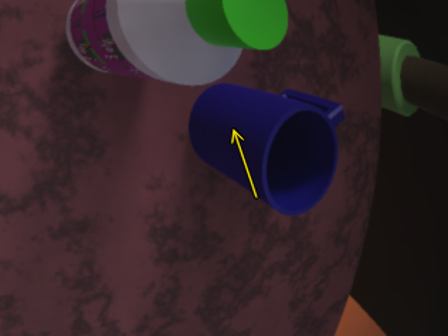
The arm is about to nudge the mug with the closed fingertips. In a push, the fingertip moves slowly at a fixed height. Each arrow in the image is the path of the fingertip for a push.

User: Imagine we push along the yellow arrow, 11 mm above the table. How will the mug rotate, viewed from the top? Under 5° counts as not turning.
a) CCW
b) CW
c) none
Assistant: b
